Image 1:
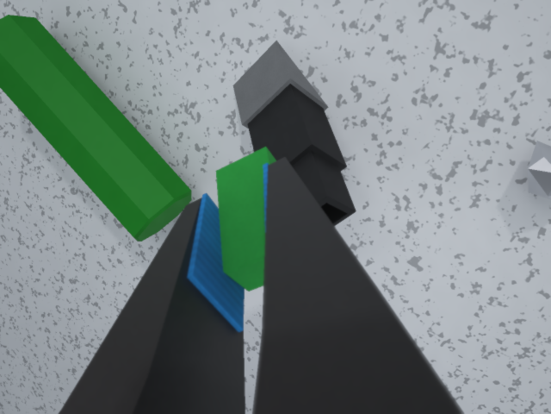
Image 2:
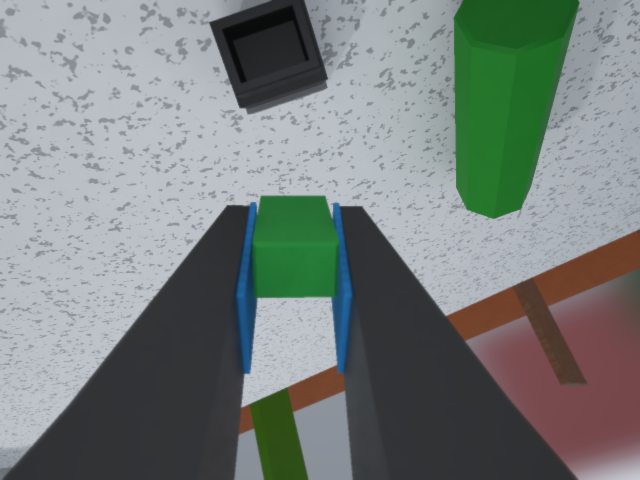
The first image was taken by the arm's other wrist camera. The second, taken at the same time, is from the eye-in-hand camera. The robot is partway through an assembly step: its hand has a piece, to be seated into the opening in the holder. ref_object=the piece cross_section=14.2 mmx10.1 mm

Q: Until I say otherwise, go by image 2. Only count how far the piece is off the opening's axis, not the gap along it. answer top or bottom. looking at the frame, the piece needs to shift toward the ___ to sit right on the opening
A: top
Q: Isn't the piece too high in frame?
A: No
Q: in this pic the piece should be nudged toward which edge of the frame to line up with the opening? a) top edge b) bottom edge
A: a
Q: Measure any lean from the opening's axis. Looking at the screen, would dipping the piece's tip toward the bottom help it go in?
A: Yes
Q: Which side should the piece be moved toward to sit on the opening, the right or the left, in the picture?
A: left
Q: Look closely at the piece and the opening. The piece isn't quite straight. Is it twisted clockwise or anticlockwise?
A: clockwise
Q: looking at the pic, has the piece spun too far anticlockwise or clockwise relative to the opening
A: clockwise
